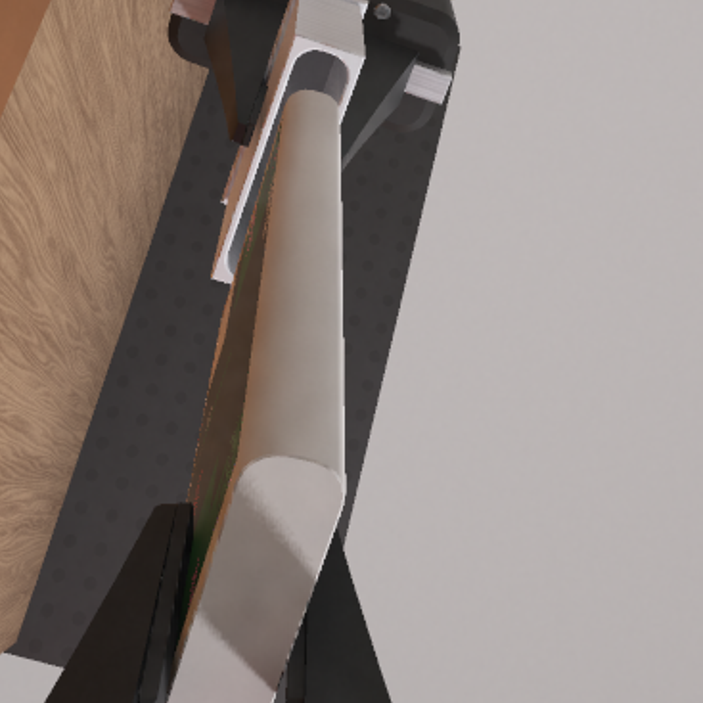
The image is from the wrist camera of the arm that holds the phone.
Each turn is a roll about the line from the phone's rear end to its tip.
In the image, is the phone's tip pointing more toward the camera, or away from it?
away
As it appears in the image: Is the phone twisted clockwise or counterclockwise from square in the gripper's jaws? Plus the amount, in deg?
clockwise, 15°
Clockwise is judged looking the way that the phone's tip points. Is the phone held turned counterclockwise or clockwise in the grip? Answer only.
clockwise
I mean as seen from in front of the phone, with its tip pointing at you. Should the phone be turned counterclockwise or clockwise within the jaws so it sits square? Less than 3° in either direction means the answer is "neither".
clockwise
